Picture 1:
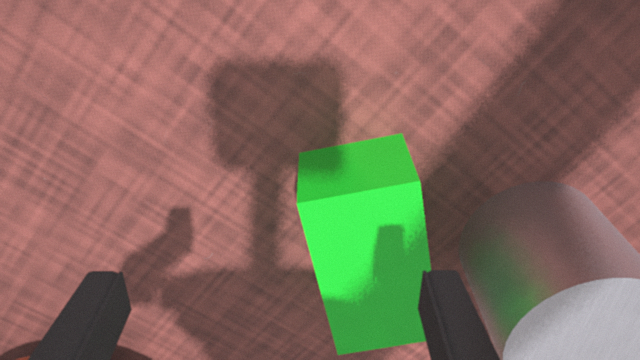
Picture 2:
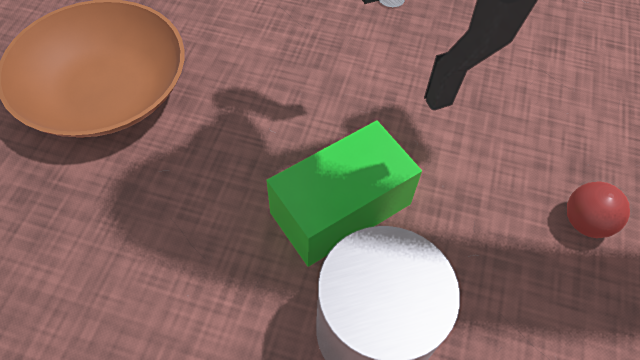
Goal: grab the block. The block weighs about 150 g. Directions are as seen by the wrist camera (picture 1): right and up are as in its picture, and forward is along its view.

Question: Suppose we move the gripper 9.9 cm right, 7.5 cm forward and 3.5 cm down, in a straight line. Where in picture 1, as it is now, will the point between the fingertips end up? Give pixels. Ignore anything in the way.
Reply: (530, 335)

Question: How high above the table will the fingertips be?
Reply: 5.6 cm

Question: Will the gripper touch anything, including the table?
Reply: Yes

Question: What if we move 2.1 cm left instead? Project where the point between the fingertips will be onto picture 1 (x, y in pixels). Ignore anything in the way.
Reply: (195, 290)

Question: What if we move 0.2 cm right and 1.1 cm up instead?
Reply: (281, 248)
